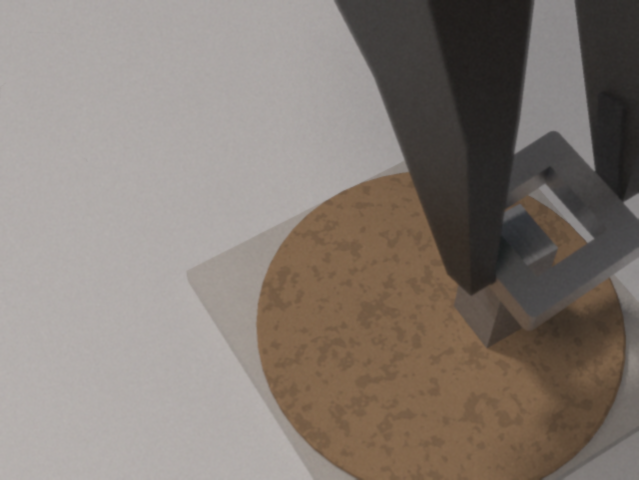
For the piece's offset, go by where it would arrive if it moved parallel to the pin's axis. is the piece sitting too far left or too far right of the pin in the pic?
too far right

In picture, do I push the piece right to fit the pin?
No

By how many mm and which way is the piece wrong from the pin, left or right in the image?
4.6 mm right

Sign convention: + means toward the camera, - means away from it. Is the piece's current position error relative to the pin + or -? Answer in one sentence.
The error is +.

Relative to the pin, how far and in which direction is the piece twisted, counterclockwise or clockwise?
It's twisted 2.3° counterclockwise.

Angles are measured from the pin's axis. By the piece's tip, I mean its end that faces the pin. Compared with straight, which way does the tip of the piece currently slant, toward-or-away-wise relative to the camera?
Away from the camera

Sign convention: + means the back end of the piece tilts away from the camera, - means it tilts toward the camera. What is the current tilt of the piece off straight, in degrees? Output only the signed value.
-7.5

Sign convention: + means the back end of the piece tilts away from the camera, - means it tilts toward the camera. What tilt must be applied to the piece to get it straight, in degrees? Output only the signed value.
+7.5
